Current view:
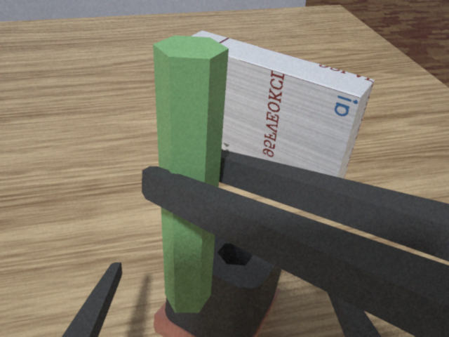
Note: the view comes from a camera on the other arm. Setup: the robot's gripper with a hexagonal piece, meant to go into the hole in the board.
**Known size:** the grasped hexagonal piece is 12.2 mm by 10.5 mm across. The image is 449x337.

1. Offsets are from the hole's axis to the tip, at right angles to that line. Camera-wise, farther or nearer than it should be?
Nearer
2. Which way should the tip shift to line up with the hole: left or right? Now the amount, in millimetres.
right, 12 mm
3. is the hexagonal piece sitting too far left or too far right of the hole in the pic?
too far left
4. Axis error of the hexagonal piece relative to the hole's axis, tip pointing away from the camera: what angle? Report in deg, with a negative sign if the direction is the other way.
9
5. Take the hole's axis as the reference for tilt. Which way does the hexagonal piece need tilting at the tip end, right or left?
Left
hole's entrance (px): (235, 253)
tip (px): (187, 294)
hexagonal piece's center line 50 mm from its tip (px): (190, 134)
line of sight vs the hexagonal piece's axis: 35°
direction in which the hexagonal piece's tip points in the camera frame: [-0.07, 0.80, 0.59]
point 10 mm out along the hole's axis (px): (239, 231)
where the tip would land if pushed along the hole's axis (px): (184, 319)
